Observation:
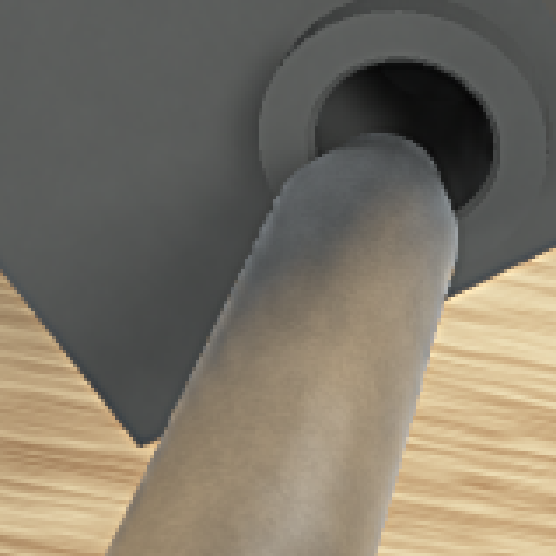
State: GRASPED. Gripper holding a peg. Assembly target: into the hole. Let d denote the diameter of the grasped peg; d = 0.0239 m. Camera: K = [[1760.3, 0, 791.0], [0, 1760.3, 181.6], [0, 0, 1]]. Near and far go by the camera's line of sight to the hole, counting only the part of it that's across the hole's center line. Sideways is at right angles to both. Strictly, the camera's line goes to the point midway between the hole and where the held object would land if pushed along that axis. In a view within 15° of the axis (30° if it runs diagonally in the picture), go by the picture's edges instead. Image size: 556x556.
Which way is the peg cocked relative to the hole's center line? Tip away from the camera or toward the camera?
Toward
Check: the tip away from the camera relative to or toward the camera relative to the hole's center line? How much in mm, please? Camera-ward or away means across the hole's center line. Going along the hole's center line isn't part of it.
5 mm away
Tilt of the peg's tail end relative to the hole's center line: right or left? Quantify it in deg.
0°
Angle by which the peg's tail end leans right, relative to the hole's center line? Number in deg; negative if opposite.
0
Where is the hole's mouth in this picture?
[403, 146]
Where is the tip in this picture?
[383, 183]
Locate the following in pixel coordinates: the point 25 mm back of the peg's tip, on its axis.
[349, 277]
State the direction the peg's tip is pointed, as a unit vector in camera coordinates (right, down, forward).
[-0.03, -0.46, 0.89]
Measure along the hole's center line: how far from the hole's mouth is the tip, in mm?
3 mm
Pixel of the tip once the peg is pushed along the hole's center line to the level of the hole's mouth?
[386, 175]
